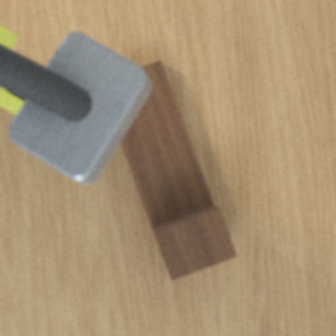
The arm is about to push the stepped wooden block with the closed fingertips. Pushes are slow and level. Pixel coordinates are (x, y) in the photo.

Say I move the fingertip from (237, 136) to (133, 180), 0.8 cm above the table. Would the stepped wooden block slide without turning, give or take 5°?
No
